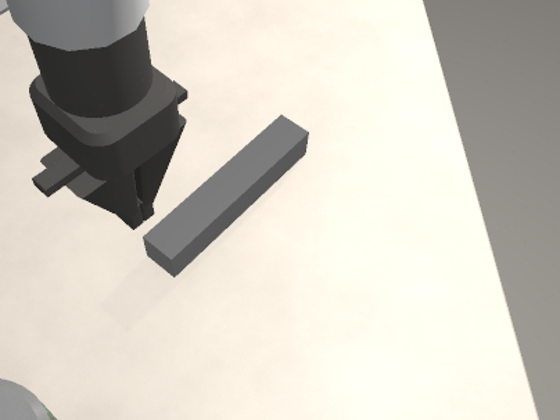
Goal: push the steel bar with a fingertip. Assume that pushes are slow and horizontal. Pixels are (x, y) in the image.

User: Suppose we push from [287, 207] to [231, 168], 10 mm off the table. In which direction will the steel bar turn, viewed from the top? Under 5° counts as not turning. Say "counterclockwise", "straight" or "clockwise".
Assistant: counterclockwise
